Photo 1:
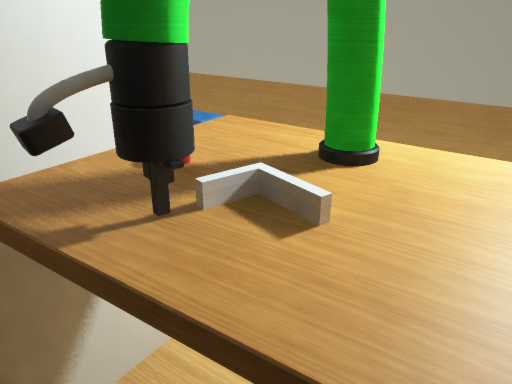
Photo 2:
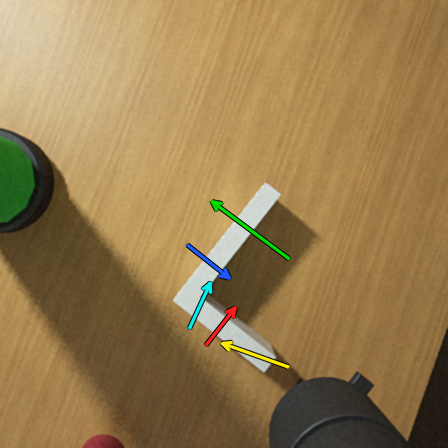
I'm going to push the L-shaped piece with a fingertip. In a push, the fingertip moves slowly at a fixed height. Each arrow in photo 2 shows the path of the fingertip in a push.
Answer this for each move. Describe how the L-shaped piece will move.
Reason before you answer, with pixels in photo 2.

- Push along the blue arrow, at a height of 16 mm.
Center of mass: [228, 278]
Path: [188, 245] to [228, 277]
Looking along the push, its line passes 1 mm left of the center of mass.
That leaves almost no lever to turn it.
Answer: It slides along with almost no turn.
